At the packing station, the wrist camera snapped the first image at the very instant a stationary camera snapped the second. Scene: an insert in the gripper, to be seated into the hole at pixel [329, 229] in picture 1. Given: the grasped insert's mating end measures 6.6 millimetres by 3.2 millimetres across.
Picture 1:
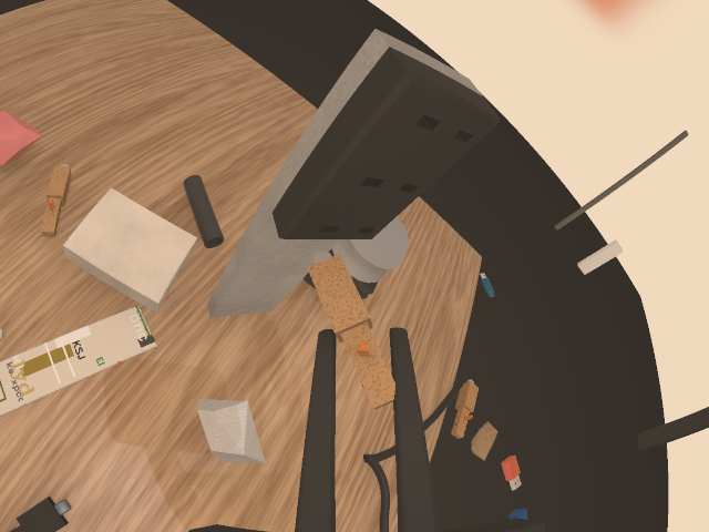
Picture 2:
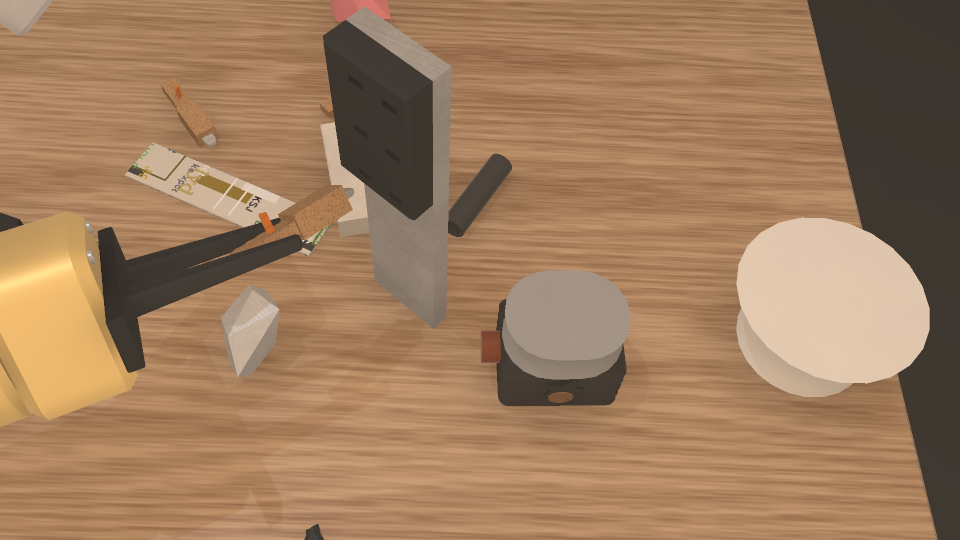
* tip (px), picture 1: (320, 253)
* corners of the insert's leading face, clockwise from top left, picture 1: (314, 254), (325, 250), (326, 252), (315, 257)
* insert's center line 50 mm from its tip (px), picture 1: (378, 382)
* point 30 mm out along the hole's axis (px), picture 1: (357, 307)
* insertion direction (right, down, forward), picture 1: [-0.32, -0.88, 0.34]
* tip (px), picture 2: (350, 189)
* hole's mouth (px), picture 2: (365, 175)
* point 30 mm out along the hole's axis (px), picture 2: (310, 219)
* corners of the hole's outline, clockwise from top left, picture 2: (358, 167), (371, 177), (371, 183), (359, 173)
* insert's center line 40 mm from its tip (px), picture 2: (274, 237)
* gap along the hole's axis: 6.2 mm
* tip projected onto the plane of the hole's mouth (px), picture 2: (361, 181)
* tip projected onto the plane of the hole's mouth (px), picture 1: (315, 239)

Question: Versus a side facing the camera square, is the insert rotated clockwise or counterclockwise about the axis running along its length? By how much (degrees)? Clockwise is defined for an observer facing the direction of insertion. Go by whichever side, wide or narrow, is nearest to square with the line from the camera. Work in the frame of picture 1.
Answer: Unclear from this view: probably between 18 deg clockwise and 11 deg counterclockwise. I'd look again from closer, or from another side.

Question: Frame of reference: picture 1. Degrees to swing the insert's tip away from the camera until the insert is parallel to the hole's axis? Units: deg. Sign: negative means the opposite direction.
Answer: -8

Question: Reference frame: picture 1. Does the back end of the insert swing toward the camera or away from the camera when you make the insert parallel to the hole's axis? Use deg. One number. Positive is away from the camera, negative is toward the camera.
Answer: +8

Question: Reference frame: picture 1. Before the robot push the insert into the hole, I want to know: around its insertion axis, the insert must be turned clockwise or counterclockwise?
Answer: Clockwise

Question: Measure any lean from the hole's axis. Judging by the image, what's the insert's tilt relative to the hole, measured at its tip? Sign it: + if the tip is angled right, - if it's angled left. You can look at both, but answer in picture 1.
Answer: -5°

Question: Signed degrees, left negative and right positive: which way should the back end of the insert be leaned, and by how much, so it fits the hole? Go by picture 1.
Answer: -5°

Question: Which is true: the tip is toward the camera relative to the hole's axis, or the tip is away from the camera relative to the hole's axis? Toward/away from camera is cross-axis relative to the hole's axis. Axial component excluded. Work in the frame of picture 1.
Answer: away

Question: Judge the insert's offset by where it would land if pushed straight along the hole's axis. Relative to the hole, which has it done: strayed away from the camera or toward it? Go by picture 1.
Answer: away
